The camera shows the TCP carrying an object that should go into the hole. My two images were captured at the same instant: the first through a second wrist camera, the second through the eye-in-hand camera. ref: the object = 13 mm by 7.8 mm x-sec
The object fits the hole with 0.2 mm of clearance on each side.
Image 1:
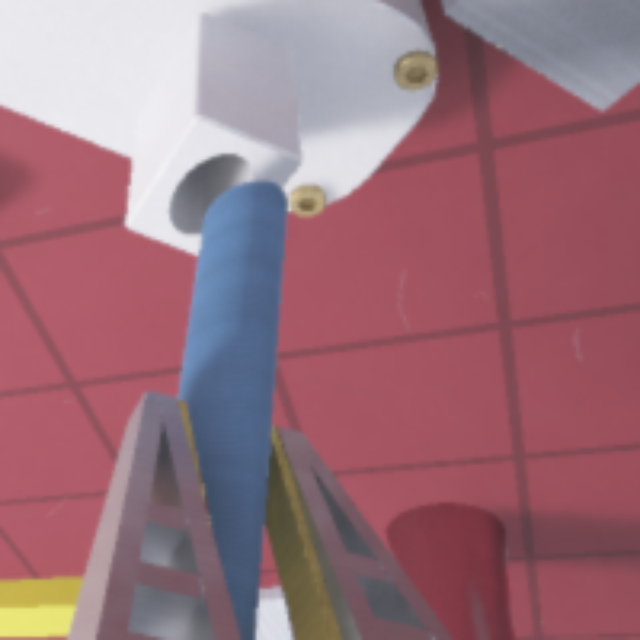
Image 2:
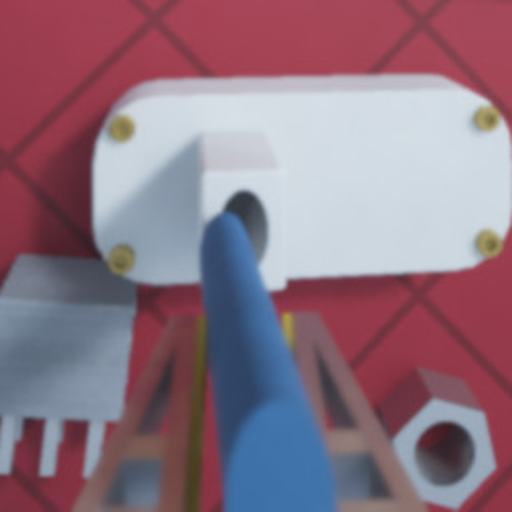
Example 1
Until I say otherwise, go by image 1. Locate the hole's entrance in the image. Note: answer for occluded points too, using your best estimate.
(210, 196)
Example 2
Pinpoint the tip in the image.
(244, 216)
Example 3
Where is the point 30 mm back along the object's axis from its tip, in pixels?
(216, 463)
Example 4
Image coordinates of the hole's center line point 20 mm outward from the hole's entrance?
(207, 326)
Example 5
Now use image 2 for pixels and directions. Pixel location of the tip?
(224, 258)
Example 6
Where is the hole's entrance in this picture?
(243, 232)
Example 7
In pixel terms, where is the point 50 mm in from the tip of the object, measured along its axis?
(270, 461)
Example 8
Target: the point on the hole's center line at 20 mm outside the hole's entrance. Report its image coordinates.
(257, 303)
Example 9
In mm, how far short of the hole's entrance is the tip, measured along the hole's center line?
3.8 mm
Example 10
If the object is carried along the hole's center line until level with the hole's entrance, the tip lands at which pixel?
(223, 246)
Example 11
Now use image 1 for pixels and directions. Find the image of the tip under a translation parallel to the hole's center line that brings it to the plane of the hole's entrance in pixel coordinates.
(243, 194)
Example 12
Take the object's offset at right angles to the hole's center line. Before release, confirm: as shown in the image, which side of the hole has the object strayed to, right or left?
Right
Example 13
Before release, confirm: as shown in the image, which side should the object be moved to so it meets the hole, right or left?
Left
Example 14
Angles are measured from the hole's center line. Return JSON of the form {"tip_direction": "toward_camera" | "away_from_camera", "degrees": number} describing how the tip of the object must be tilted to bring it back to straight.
{"tip_direction": "away_from_camera", "degrees": 8}
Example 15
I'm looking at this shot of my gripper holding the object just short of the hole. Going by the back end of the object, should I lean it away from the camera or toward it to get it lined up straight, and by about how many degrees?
Toward the camera, 8°
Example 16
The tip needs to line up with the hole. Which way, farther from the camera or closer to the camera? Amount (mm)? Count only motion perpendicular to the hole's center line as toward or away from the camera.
Farther, 0.2 mm
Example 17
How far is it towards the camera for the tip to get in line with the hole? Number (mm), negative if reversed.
-0.2
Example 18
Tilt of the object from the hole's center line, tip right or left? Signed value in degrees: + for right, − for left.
5
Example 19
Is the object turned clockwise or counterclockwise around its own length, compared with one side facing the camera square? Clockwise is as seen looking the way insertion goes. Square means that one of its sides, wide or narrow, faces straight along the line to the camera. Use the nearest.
Clockwise
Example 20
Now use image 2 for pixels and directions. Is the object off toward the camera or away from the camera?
away from the camera
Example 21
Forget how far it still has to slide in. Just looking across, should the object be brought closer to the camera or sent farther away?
closer
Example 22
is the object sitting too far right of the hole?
no
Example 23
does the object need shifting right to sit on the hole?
yes
